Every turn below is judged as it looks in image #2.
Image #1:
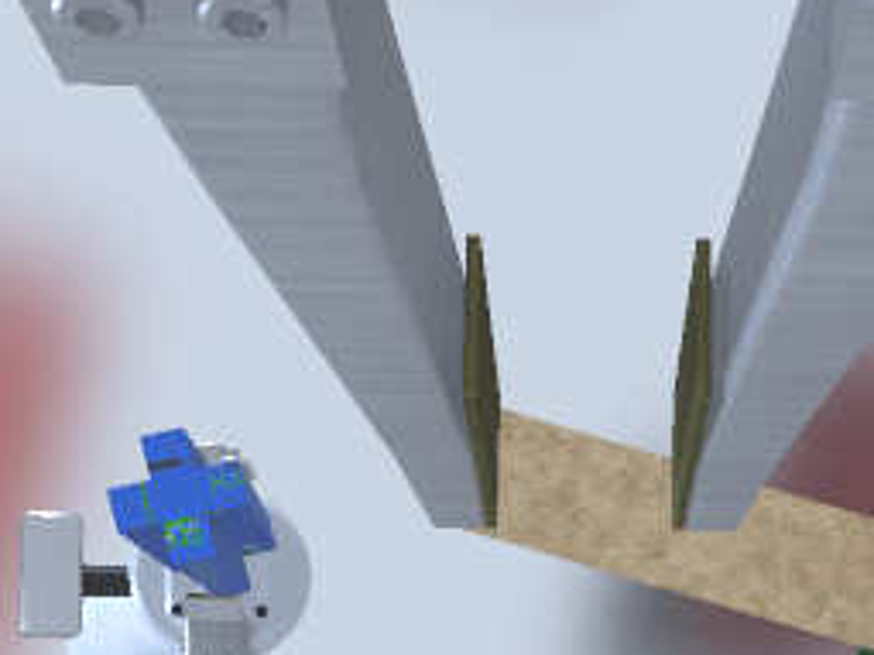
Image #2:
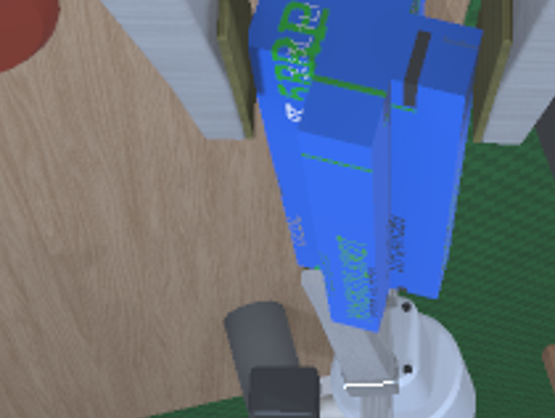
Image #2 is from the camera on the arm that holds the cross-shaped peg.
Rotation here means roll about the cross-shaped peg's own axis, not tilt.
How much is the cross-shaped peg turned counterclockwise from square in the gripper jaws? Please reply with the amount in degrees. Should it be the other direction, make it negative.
-14
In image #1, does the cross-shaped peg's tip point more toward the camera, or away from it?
Toward
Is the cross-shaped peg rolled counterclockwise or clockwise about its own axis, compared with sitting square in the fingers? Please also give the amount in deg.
Clockwise, 14 deg
